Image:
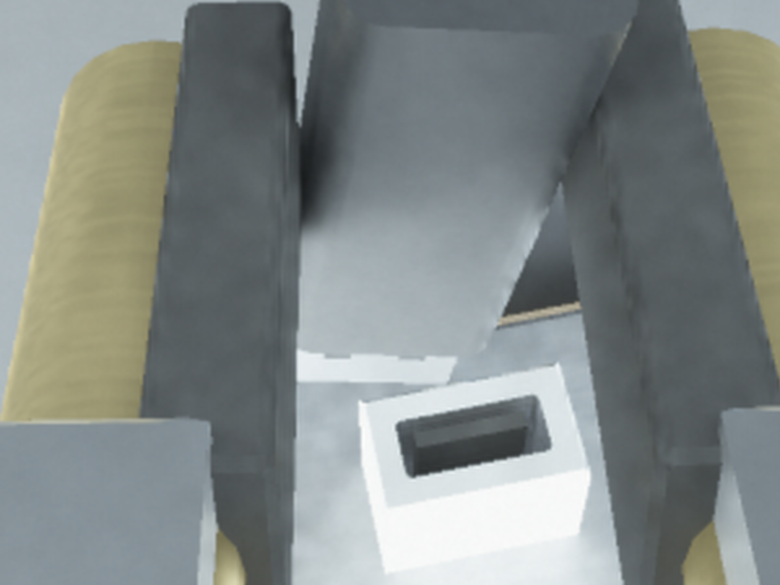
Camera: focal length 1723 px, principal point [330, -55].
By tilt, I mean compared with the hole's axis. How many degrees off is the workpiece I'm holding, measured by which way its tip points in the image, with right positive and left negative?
-7°

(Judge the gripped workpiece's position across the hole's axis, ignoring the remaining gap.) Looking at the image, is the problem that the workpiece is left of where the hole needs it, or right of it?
It's left of it.

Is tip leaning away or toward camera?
away

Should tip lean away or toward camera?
toward

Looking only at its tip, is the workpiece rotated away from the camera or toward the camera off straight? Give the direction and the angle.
Away from the camera, 3°

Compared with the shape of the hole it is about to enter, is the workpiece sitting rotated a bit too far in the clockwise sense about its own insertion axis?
Yes

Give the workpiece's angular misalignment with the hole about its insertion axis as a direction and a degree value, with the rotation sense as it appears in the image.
clockwise 10 deg

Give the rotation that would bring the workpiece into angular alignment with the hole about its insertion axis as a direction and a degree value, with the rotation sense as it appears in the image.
anticlockwise 10 deg

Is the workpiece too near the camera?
Yes

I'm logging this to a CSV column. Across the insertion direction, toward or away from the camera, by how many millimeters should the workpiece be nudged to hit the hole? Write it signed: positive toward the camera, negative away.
-3
